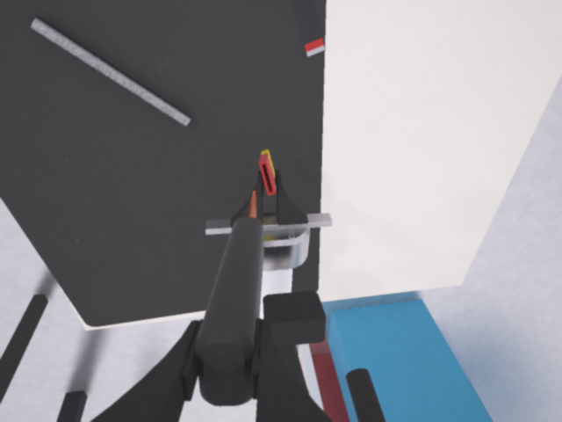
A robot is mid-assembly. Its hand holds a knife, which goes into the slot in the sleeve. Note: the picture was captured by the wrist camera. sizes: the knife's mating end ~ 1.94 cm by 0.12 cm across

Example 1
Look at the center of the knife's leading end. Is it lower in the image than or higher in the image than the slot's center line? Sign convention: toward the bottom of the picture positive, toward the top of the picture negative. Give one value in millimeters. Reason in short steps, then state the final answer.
Tip at [255, 202], slot at [267, 178]
Gap along the axis ≈ 29.8 mm
Pushed straight in, it lands at [257, 190]
Its miss has a component of 11.6 px toward the bottom of the picture
Scale that way ≈ 1.39 px/mm
Offset = 11.6 / 1.39 = 8.3 mm
Answer: +8.3
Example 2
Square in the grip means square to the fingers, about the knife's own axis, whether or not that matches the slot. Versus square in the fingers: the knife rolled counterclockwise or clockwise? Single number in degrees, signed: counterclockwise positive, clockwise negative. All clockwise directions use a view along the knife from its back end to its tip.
0
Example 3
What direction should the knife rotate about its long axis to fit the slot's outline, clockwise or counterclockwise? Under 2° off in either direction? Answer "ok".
counterclockwise
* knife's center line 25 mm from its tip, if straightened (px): [253, 215]
